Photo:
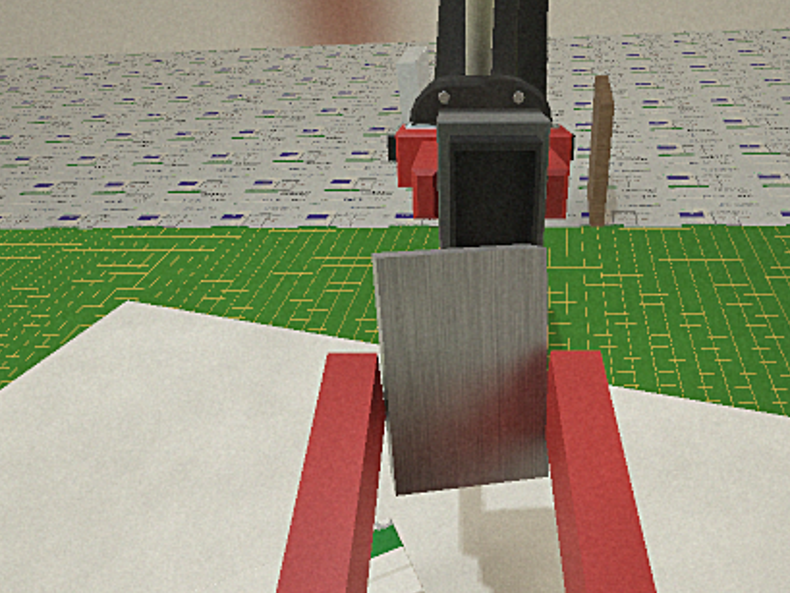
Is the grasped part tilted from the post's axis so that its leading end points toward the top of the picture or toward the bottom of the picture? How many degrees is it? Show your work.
Leading end at (455, 360)
10 mm back along its center line: (466, 372)
If it were straight, that would be at (455, 384)
The difference has a component of 10.6 px toward the top of the picture
At about 5.04 px/mm, that's 10.6 / 5.04 = 2.1 mm
Its back end leans asin(2.1 / 10) = 12° that way, so its leading end points toward the bottom of the picture
Answer: Down, 12 deg
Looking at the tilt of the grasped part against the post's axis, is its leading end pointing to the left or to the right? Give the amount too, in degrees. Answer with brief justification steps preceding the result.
Leading end at (455, 360)
10 mm back along its center line: (466, 372)
If it were straight, that would be at (455, 384)
The difference has a component of 10.9 px to the right
At about 5.65 px/mm, that's 10.9 / 5.65 = 1.9 mm
Its back end leans asin(1.9 / 10) = 11° that way, so its leading end points to the left
Answer: Left, 11 deg
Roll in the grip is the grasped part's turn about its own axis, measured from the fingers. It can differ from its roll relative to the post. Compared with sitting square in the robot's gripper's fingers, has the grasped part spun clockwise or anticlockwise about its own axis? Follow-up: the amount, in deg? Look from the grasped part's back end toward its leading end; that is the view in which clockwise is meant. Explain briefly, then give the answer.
Across its leading end, its midline runs from (381, 367) to (527, 353)
Square in the fingers, that would run from (380, 364) to (527, 356)
So it's rolled about 2° anticlockwise
Answer: Anticlockwise, 2 deg
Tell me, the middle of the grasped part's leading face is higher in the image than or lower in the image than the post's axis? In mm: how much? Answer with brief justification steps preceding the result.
Leading end at (455, 360), post at (494, 214)
Gap along the axis ≈ 69.0 mm
Pushed straight on, it lands at (457, 256)
Its miss has a component of 41.8 px toward the bottom of the picture
Scale that way ≈ 3.55 px/mm
Offset = 41.8 / 3.55 = 11.8 mm
Answer: Lower, 11.8 mm
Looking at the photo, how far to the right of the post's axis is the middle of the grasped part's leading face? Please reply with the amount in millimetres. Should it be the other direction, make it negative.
-10.2
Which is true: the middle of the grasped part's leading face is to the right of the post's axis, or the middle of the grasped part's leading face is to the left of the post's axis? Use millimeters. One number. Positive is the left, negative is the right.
+10.2
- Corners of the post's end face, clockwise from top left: (449, 141), (542, 141), (534, 280), (450, 280)
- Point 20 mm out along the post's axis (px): (497, 233)
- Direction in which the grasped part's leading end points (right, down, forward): [-0.20, -0.28, 0.94]
